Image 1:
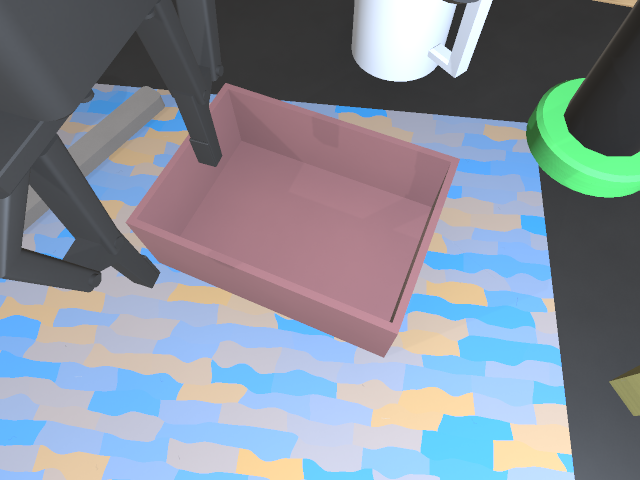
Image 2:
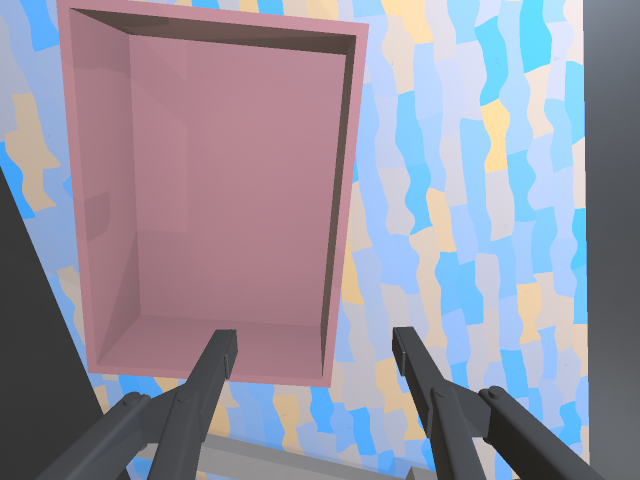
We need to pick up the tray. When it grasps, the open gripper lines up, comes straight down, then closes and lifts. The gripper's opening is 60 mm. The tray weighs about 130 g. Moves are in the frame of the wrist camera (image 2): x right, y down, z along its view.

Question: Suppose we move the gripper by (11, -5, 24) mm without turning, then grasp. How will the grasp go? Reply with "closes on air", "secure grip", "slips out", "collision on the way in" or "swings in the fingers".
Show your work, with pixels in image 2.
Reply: Open fingertips: (272, 316) and (406, 314)
Their height above the table: 42 mm
Way in: clear.
The fingers overlap it by 9 mm from their tips.
Width at the pads: 4 mm
Once gripped, the pads press on it head-on.
Weight: about 130 g
Center of mass: (228, 201), 67 mm horizontally from the middle of where it's gripped
The pads can hold that.
Answer: secure grip
